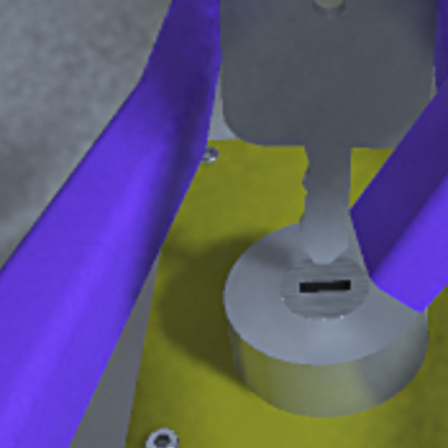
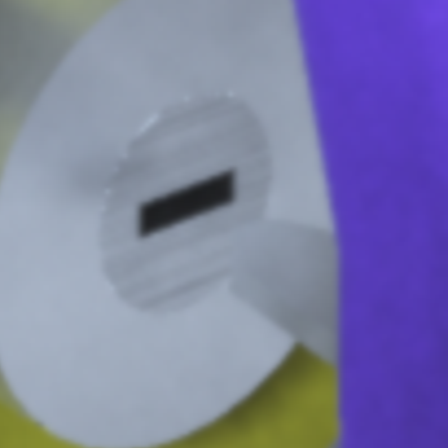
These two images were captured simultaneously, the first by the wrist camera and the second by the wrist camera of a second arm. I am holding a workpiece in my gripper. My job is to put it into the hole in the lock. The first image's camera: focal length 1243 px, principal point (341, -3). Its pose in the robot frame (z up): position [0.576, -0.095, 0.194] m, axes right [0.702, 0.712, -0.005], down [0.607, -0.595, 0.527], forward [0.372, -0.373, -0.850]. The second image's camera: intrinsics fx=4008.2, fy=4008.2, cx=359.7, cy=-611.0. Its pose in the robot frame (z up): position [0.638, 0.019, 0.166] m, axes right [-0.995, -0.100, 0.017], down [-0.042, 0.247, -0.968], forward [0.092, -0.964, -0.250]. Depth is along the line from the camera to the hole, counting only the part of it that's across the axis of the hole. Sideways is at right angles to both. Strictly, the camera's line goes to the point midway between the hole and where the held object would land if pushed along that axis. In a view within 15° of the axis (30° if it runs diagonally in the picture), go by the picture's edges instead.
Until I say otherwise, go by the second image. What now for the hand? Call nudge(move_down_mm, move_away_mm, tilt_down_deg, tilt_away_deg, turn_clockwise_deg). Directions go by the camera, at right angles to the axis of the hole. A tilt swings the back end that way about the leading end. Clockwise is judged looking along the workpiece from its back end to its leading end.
nudge(-0.1, 0.0, -6, 2, 0)
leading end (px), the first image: (322, 259)
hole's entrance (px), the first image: (324, 286)
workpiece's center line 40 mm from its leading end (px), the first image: (328, 17)
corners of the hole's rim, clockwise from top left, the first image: (299, 282), (350, 280), (350, 290), (299, 293)
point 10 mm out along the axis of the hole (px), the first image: (319, 235)
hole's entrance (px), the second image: (186, 203)
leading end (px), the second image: (248, 236)
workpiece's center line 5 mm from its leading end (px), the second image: (302, 274)
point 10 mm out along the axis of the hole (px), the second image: (305, 263)
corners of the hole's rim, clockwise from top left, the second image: (137, 205), (235, 166), (235, 201), (136, 240)
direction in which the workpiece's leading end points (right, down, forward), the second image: [-0.62, -0.26, 0.74]
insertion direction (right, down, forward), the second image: [-0.69, -0.19, 0.70]
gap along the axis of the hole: 5.4 mm
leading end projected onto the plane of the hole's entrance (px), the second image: (185, 204)
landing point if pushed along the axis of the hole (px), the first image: (325, 286)
